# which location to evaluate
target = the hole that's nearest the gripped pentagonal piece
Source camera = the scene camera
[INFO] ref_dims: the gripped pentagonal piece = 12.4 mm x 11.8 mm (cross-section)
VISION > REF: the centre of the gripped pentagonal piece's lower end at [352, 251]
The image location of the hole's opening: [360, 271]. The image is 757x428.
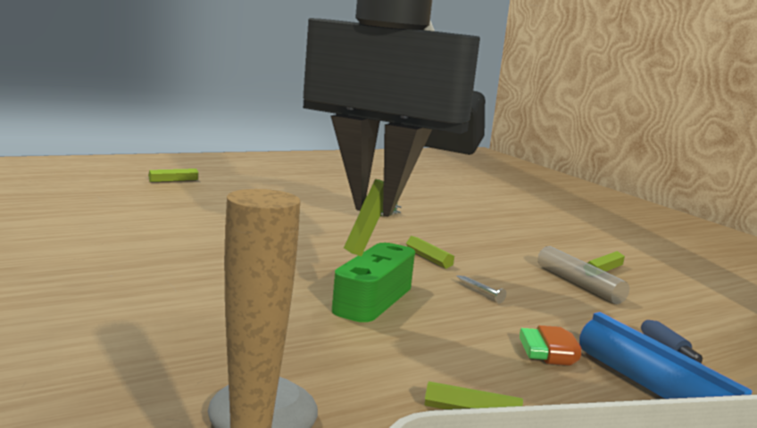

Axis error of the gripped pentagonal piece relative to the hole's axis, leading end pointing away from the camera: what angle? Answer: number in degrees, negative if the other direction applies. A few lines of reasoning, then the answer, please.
If it were straight, the gripped pentagonal piece would be seen about 71° from end-on
It's seen about 77° from end-on
Its upper end leans 77 - 71 = 6° farther from the camera, so its leading end points closer to the camera
Answer: -6

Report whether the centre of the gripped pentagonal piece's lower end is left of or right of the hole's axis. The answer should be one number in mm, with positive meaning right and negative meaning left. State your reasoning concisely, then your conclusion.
Leading end at [352, 251], hole at [360, 271]
Gap along the axis ≈ 14.3 mm
Pushed straight in, it lands at [350, 273]
Its miss has a component of 10.0 px left
Scale that way ≈ 1.6 px/mm
Offset = 10.0 / 1.6 = 6.2 mm
Answer: -6.2

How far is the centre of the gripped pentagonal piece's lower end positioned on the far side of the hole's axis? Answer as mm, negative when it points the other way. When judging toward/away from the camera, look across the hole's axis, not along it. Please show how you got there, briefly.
Leading end at [352, 251], hole at [360, 271]
Gap along the axis ≈ 14.3 mm
Pushed straight in, it lands at [350, 273]
Its miss has a component of 2.9 px closer to the camera
Scale that way ≈ 0.56 px/mm
Offset = 2.9 / 0.56 = 5.2 mm
Answer: -5.2

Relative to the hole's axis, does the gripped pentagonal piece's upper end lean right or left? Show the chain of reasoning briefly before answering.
Leading end at [352, 251]
30 mm back along its center line: [372, 208]
If it were straight, that would be at [357, 204]
The difference has a component of 16.0 px right
At about 1.64 px/mm, that's 16.0 / 1.64 = 9.8 mm
Its upper end leans asin(9.8 / 30) = 19° that way, so its leading end points left
Answer: right
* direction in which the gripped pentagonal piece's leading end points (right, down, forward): [-0.41, 0.89, 0.17]
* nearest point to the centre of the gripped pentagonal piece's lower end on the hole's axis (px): [362, 249]
